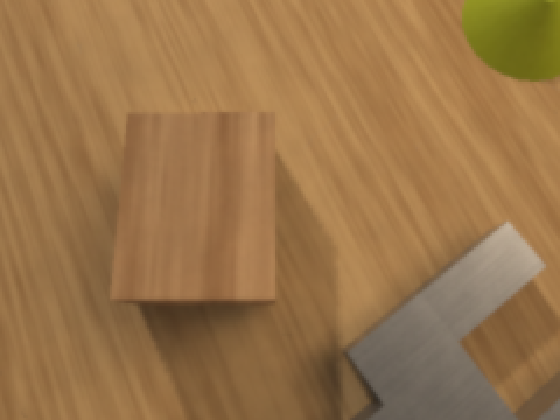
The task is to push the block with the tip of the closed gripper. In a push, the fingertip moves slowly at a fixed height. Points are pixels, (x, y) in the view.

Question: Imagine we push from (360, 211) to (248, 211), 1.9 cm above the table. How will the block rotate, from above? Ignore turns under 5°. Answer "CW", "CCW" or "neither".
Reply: neither
